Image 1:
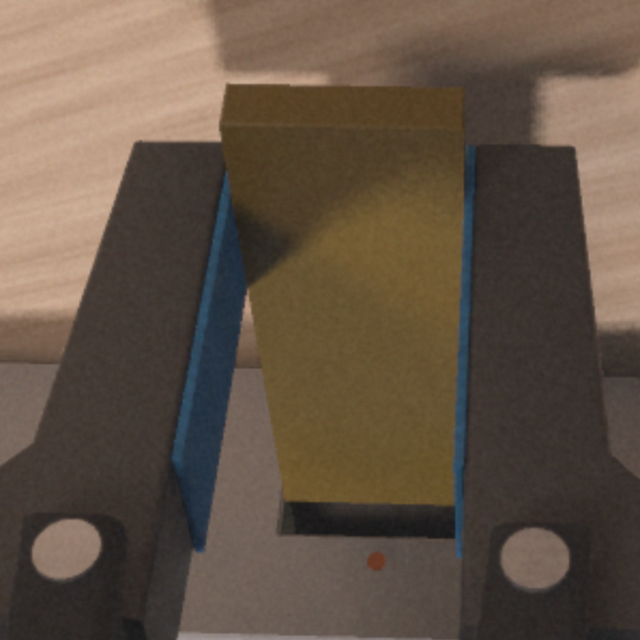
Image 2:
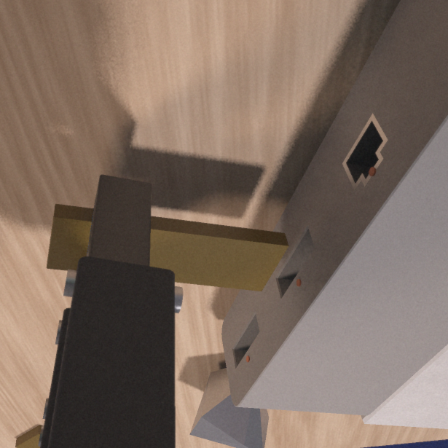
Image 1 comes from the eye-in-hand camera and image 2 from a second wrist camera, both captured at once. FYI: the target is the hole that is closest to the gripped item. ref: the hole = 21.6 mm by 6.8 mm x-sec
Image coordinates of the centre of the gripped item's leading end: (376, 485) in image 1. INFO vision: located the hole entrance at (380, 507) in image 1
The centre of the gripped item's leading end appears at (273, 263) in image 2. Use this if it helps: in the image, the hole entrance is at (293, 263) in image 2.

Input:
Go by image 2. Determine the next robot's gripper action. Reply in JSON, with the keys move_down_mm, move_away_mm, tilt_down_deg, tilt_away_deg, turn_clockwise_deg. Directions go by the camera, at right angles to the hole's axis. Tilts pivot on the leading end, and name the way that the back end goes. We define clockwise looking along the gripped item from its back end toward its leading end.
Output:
{"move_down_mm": -0.6, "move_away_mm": 0.4, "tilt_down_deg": 0, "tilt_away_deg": 0, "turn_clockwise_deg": 0}
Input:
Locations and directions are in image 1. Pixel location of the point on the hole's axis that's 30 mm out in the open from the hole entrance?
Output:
(366, 353)
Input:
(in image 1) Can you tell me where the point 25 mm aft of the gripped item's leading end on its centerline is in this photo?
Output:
(365, 353)
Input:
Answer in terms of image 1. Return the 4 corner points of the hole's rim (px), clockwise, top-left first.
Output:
(286, 477), (478, 482), (477, 537), (280, 532)
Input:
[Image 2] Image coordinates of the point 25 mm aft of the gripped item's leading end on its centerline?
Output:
(184, 252)
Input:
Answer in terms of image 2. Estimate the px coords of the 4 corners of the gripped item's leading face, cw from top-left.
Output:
(285, 233), (289, 246), (262, 291), (259, 278)
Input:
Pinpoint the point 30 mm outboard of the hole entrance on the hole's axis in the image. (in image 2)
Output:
(188, 251)
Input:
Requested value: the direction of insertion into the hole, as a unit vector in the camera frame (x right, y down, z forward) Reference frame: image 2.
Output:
[0.98, 0.12, 0.18]
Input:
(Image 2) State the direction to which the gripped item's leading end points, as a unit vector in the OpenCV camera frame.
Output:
[0.98, 0.12, 0.18]
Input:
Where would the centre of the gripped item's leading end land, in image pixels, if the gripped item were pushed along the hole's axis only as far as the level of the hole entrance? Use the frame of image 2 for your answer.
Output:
(294, 265)
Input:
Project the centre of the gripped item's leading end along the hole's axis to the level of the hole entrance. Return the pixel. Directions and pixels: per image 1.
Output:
(379, 512)
